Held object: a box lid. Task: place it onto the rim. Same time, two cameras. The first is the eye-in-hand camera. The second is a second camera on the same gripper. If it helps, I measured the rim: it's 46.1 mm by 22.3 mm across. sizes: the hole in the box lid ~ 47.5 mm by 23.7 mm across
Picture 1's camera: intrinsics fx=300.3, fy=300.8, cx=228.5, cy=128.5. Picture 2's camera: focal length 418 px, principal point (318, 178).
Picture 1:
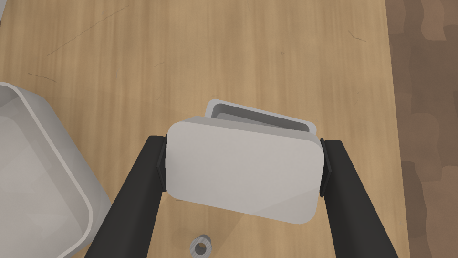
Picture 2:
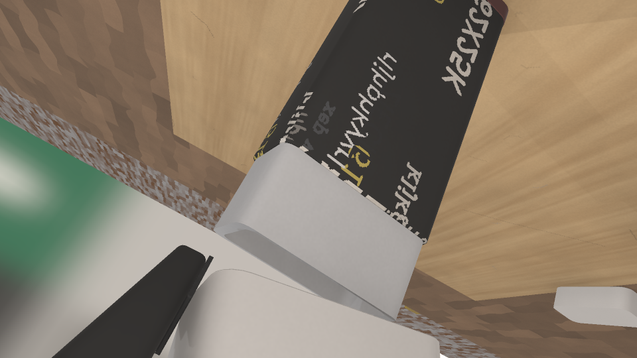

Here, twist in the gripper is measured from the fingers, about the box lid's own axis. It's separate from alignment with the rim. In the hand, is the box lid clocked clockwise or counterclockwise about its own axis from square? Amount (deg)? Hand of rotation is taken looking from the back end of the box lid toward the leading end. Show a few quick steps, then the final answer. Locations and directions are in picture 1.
Across its leading end, its midline runs from (182, 148) to (317, 171)
Square in the fingers, that would run from (182, 154) to (318, 165)
So it's rolled about 5° clockwise
=> clockwise, 5 degrees

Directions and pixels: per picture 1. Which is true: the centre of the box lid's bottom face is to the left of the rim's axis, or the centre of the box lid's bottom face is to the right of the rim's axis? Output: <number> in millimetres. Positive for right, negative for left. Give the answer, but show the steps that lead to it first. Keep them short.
Leading end at (246, 159), rim at (256, 136)
Gap along the axis ≈ 10.4 mm
Pushed straight on, it lands at (245, 160)
Its miss has a component of 11.2 px left
Scale that way ≈ 2.46 px/mm
Offset = 11.2 / 2.46 = 4.6 mm
=> -4.6

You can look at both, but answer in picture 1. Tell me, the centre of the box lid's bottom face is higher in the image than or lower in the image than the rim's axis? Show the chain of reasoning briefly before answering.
Leading end at (246, 159), rim at (256, 136)
Gap along the axis ≈ 10.4 mm
Pushed straight on, it lands at (245, 160)
Its miss has a component of 24.4 px toward the bottom of the picture
Scale that way ≈ 2.46 px/mm
Offset = 24.4 / 2.46 = 9.9 mm
=> lower

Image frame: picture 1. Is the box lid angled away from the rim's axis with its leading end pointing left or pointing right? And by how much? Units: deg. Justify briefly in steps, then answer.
Leading end at (246, 159)
10 mm back along its center line: (241, 167)
If it were straight, that would be at (248, 158)
The difference has a component of 6.5 px left
At about 2.96 px/mm, that's 6.5 / 2.96 = 2.2 mm
Its back end leans asin(2.2 / 10) = 13° that way, so its leading end points right
=> right, 13 degrees

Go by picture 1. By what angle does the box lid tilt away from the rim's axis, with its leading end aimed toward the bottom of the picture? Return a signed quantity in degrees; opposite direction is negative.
-17

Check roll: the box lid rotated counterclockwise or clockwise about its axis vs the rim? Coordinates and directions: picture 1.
counterclockwise

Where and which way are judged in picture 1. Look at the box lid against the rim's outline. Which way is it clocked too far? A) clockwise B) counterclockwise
B

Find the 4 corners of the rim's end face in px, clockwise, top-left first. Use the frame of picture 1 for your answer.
(209, 97), (318, 123), (306, 177), (195, 148)

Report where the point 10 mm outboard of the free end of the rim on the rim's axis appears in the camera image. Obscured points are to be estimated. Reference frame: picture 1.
(258, 133)

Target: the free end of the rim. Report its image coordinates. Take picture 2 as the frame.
(303, 275)

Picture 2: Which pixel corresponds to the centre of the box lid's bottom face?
(313, 324)

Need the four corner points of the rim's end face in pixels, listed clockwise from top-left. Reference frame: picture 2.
(210, 230), (240, 220), (401, 322), (349, 314)

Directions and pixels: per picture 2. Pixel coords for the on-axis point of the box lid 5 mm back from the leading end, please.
(310, 349)

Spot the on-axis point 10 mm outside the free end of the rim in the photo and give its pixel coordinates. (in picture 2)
(285, 314)

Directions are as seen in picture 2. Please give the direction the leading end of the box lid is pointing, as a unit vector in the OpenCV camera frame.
[0.11, -0.77, 0.63]

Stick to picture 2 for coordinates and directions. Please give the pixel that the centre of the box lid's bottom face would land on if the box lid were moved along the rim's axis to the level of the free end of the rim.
(332, 280)
